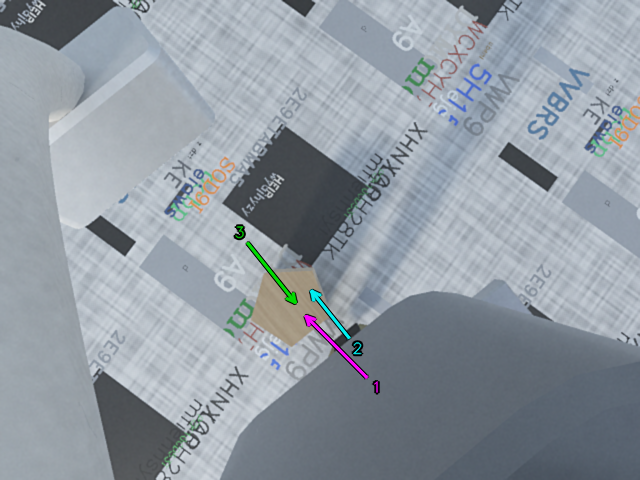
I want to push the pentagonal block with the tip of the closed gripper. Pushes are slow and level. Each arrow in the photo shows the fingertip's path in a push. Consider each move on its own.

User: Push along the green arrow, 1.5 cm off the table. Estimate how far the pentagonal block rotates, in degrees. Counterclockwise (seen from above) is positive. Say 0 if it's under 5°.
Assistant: 0

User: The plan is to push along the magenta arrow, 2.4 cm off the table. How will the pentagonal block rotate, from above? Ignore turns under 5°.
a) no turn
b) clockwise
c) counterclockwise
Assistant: a
